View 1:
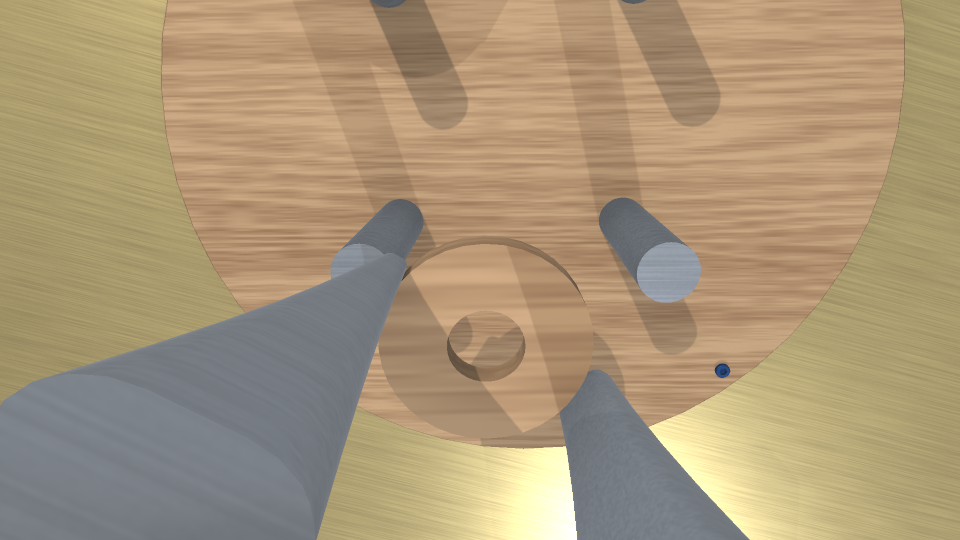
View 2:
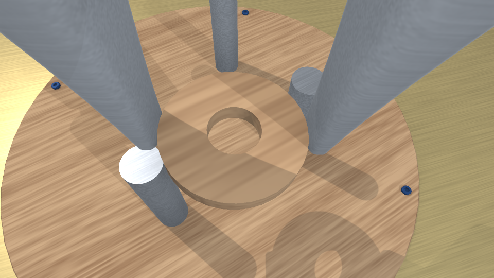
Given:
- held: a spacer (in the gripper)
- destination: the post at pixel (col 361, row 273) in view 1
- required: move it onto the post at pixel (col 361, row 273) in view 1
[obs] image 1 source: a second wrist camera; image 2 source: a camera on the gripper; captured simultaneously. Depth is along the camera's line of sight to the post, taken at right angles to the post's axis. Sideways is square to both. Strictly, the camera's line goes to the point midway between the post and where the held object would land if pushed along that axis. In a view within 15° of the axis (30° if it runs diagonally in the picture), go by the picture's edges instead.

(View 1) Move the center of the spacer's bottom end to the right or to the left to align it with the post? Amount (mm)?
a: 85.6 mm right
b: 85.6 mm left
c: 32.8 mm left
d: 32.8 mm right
c
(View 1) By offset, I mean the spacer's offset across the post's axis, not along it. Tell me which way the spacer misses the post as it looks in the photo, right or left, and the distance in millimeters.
Right, 32.8 millimeters
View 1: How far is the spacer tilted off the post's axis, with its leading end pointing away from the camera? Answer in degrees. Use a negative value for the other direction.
-1
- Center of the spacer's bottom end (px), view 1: [485, 334]
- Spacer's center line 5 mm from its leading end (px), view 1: [486, 343]
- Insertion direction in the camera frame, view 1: [0.03, -0.29, 0.96]
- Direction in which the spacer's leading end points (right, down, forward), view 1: [-0.01, -0.33, 0.95]
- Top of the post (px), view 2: [141, 163]
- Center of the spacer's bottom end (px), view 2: [233, 139]
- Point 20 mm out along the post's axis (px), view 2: [122, 134]
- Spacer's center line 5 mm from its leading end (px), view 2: [234, 132]
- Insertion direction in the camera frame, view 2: [-0.03, 0.50, 0.87]
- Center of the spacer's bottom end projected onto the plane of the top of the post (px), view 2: [234, 150]
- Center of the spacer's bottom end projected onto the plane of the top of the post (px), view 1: [486, 321]
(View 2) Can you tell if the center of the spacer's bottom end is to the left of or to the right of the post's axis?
Right
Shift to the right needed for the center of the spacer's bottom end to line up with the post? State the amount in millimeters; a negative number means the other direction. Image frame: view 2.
-32.1
